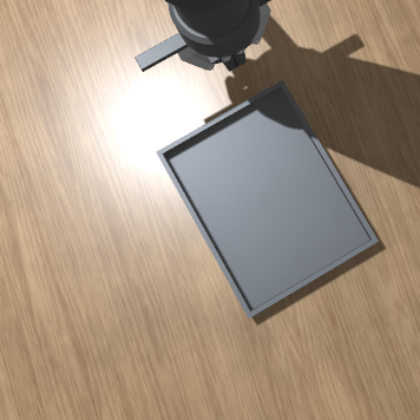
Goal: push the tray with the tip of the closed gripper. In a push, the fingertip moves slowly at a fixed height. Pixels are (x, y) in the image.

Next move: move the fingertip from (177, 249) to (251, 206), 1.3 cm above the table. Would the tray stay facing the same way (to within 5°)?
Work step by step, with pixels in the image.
In the image, it goes mostly right.
The center of mass is at (266, 197).
The push's line passes through the center of mass.
Pushing right, through the center of mass, slides it with almost no turn.
Answer: Yes
